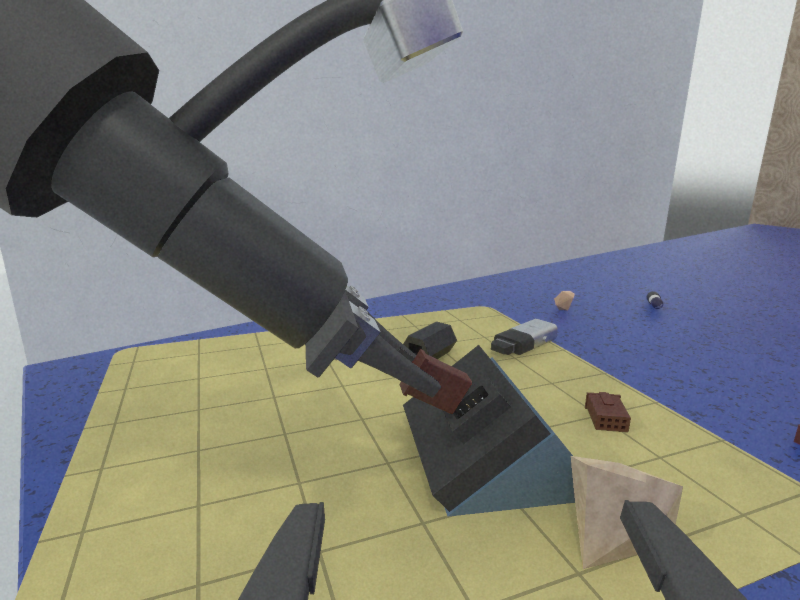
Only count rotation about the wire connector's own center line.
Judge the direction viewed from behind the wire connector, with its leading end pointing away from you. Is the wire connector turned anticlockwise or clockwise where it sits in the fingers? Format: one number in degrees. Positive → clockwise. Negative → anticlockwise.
2
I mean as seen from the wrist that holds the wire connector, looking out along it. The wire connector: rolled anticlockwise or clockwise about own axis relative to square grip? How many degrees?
2° clockwise
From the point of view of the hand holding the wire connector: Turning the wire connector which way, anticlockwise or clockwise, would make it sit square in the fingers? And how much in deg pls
2° anticlockwise
